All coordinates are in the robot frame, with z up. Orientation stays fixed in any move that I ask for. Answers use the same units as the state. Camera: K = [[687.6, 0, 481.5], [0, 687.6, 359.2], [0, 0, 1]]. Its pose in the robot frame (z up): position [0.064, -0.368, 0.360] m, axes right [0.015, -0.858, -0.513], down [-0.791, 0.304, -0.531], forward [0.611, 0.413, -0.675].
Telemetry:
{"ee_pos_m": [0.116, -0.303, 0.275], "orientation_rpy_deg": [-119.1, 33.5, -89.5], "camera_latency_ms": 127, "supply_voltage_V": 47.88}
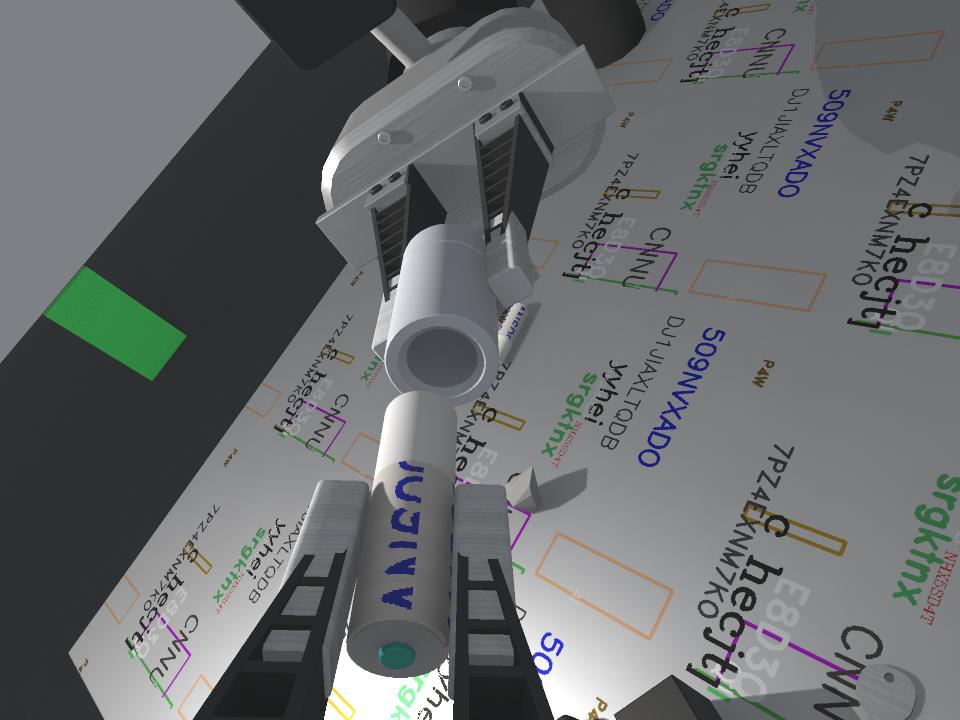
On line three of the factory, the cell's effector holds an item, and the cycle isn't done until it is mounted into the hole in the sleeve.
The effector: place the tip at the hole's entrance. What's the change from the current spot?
[0.013, -0.003, -0.001]
